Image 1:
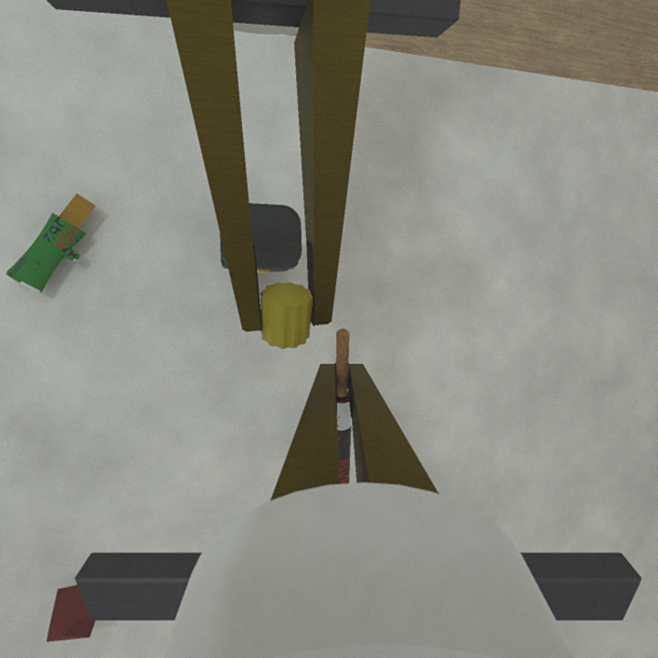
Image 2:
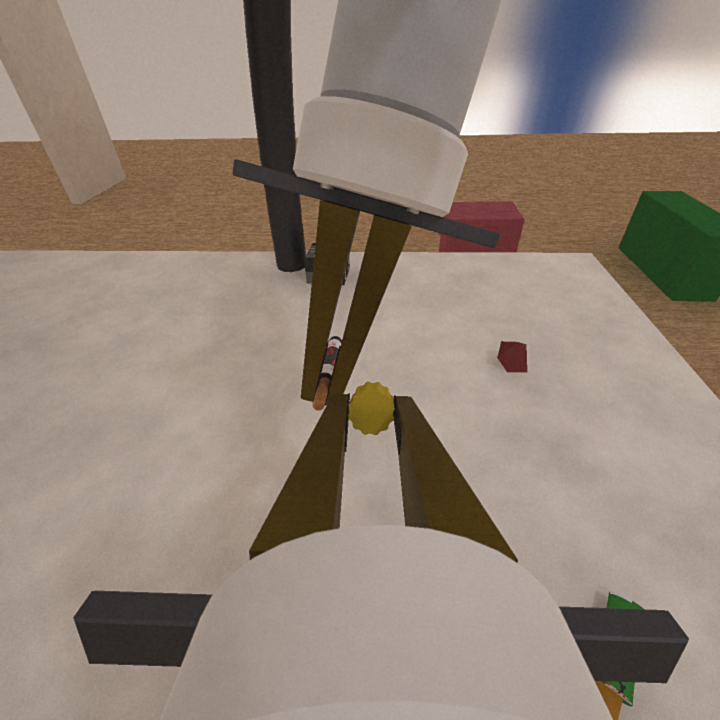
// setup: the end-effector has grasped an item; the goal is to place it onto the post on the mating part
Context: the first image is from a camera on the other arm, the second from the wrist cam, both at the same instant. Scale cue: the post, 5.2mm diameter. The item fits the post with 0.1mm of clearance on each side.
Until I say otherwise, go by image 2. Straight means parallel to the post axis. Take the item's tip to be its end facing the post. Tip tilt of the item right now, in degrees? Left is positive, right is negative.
-4.4°
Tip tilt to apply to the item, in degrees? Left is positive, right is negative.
+4.4°
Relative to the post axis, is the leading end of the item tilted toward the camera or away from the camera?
Away
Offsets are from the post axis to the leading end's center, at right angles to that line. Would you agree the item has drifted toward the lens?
Yes
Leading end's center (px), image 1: [285, 334]
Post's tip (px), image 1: [343, 330]
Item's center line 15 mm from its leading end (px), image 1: [286, 298]
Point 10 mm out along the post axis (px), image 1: [343, 306]
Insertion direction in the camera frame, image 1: [0.00, 0.90, 0.44]
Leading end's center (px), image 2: [372, 402]
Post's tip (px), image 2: [318, 406]
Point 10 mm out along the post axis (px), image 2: [315, 415]
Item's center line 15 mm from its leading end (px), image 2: [371, 411]
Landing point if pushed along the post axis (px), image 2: [372, 399]
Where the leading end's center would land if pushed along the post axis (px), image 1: [285, 340]
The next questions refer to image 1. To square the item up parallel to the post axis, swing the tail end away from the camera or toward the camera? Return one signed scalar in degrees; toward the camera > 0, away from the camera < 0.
-7.9
